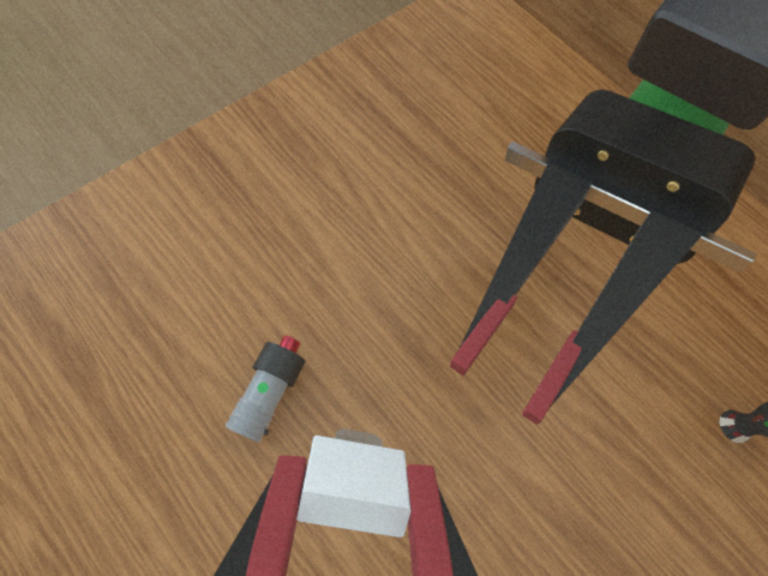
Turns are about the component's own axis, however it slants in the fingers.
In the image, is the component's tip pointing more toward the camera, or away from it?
away
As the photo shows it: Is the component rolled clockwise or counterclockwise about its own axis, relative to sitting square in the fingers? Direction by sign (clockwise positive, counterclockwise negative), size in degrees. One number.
7
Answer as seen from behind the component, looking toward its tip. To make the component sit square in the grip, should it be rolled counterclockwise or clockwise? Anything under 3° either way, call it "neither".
counterclockwise
